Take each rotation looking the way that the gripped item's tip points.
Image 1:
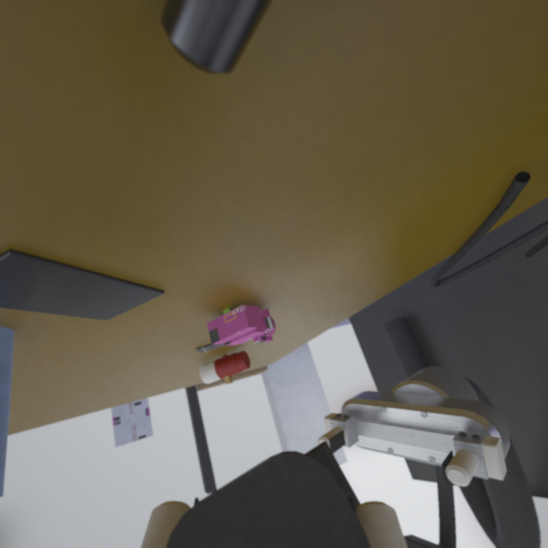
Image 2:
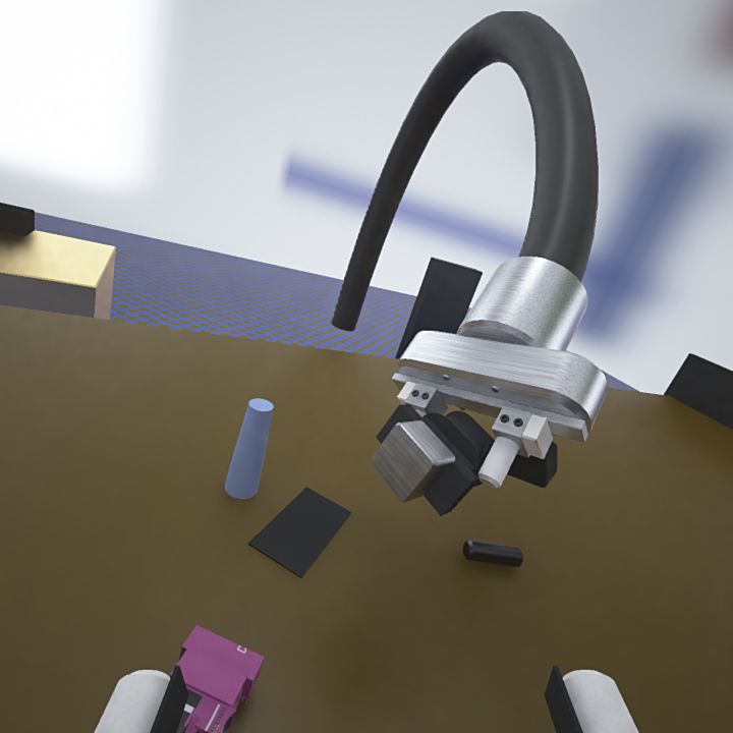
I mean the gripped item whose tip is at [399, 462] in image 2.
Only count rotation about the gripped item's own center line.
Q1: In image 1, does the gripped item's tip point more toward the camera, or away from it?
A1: away
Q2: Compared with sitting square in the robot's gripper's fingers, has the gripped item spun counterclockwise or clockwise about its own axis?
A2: counterclockwise
